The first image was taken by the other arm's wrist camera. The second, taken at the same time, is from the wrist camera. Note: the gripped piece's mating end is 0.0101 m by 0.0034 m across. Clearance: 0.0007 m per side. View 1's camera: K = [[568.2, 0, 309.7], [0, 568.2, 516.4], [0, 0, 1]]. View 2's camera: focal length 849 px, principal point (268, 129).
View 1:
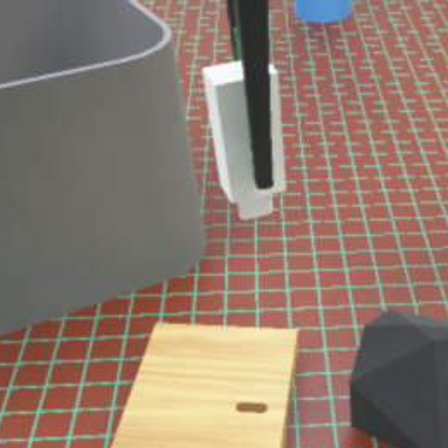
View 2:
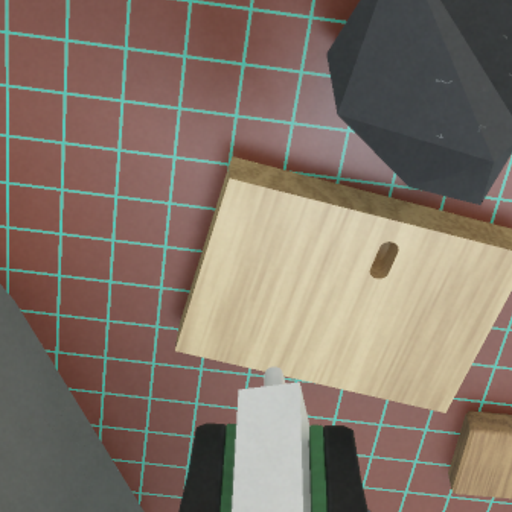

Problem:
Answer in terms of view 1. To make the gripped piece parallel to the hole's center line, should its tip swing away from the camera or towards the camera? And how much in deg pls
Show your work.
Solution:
If it were straight, the gripped piece would be seen about 62° from end-on
It's seen about 61° from end-on
Its tail end leans 62 - 61 = 1° towards the camera, so its tip points away from the camera
Answer: Towards, 1°
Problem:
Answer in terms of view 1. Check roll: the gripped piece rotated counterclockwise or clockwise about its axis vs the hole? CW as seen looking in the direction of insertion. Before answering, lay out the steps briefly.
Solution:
Across its tip, its midline runs from (241, 217) to (271, 210)
Matched to the hole, that would run from (240, 213) to (272, 214)
So it's rolled about 27° counterclockwise
Answer: Counterclockwise
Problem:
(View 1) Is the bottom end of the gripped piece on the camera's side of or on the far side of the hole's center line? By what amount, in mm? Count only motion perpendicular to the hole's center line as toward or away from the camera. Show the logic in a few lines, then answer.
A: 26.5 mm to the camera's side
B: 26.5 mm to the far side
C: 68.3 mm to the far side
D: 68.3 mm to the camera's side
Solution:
View 1: tip at (256, 214), hole at (251, 407)
View 2: tip at (277, 385), hole at (384, 260)
Let g be the gap along the axis, d the offset away from view 1's camera, and s the offset to the right in view 1
s ≈ 7.7 mm
In view 1 it looks 55.5 mm out along the axis: 0.71 g + 0.71 d - 0.02 s = 55.5
In view 2 it looks -23.3 mm across the axis (right is positive): -0.96 d + 0.28 s = -23.3
Solving: g = 51.9 mm, d = 26.5 mm
Answer: B
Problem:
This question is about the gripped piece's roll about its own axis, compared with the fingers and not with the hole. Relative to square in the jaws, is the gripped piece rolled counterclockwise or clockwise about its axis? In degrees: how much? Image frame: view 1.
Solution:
Counterclockwise, 11°
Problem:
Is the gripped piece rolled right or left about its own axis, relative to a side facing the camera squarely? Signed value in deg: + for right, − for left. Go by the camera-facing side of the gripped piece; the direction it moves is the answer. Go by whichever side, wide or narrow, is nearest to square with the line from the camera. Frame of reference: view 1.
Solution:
15
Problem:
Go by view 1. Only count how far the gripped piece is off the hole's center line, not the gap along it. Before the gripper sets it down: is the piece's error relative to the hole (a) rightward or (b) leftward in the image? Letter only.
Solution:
a
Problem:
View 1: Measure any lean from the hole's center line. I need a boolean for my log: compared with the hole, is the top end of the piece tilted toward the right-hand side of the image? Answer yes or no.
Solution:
no
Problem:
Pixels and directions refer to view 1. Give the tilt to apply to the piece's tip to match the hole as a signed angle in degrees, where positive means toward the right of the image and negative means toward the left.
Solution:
-2°
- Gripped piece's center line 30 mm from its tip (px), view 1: (242, 95)
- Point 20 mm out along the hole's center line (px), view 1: (246, 362)
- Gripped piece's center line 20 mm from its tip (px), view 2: (276, 477)
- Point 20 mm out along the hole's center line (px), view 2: (393, 314)
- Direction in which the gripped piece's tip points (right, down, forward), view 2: [0.01, -0.50, 0.87]
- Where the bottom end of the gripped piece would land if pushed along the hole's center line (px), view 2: (278, 226)
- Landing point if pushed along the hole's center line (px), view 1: (267, 354)
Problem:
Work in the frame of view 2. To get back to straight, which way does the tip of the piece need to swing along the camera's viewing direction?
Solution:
Away from the camera
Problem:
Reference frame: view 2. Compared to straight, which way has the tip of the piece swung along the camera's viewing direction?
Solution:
Toward the camera
